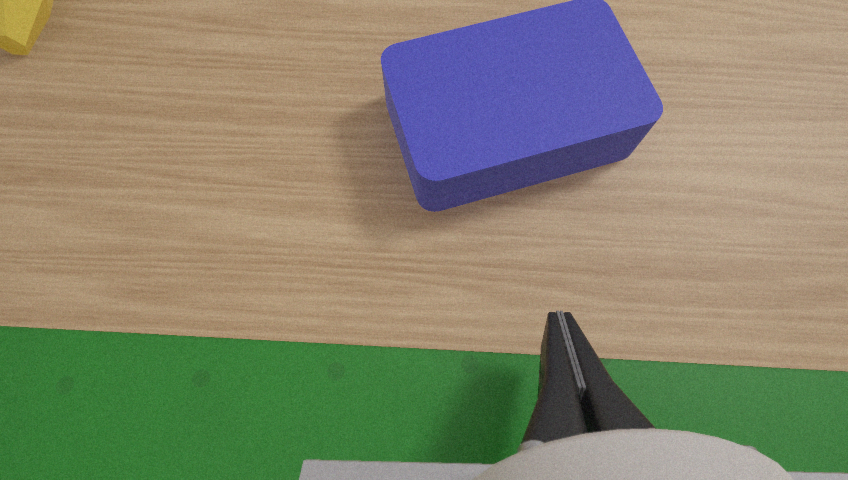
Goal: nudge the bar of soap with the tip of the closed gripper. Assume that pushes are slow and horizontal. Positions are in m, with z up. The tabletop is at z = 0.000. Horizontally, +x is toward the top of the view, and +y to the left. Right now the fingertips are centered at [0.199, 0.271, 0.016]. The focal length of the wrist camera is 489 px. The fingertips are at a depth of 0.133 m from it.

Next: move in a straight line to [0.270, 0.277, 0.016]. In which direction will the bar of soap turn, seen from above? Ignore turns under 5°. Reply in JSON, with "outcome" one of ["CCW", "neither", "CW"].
{"outcome": "neither"}
